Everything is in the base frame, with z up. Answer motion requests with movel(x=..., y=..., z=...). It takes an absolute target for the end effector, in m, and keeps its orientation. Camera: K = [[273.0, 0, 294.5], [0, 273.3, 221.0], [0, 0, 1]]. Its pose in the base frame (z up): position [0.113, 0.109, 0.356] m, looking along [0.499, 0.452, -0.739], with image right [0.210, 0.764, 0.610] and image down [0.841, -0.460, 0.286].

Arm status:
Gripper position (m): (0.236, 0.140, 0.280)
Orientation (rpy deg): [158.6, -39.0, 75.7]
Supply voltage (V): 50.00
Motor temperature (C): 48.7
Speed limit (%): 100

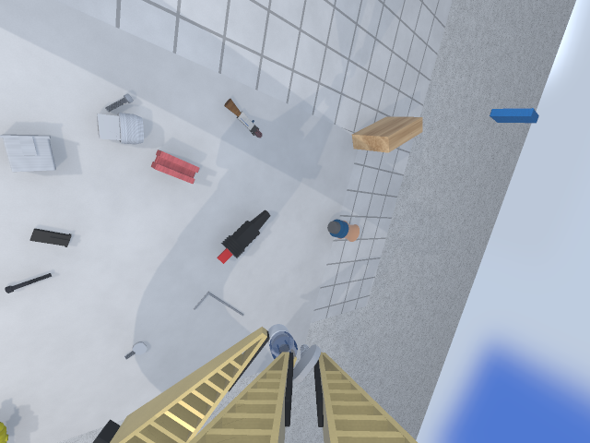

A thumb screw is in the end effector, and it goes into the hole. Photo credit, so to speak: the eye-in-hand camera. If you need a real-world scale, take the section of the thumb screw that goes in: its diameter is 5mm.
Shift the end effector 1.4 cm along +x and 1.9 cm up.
movel(x=0.250, y=0.140, z=0.299)

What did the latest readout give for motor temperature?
48.7 C

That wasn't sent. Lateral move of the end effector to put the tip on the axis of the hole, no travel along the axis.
movel(x=0.233, y=0.131, z=0.275)
